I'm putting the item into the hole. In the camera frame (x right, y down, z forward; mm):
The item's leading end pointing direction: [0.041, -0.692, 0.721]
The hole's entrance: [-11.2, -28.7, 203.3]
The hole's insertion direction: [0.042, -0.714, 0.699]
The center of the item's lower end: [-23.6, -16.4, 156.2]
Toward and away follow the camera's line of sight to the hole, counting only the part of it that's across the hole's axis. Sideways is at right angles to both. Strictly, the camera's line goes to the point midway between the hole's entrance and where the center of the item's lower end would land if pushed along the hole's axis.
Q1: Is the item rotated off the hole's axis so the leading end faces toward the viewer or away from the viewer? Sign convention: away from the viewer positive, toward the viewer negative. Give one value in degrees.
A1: 2
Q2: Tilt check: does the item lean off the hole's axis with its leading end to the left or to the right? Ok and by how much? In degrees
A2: 0°
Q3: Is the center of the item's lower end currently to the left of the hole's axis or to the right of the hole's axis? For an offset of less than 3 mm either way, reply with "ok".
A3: left
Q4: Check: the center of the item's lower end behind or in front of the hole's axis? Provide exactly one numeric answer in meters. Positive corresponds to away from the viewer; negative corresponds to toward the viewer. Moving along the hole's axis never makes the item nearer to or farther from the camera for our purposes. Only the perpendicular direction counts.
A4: -0.022
